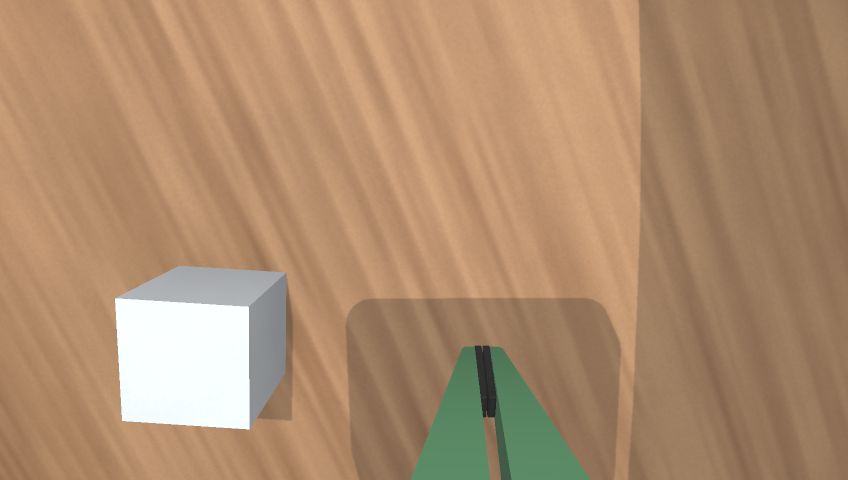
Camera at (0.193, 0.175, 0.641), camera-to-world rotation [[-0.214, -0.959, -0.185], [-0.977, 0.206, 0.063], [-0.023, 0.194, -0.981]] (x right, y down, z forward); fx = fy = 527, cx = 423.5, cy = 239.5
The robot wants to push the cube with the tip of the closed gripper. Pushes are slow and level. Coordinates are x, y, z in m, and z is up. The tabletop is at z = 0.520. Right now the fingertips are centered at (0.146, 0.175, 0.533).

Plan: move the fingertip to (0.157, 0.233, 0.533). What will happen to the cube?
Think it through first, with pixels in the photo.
The push goes from (481, 354) to (215, 358).
In the photo, it goes mostly left.
The center of mass is at (211, 340).
The push's line passes below the center of mass.
Pushing left, below the center of mass, turns it clockwise.
Answer: It slides, and turns clockwise by about 35° (seen from above).
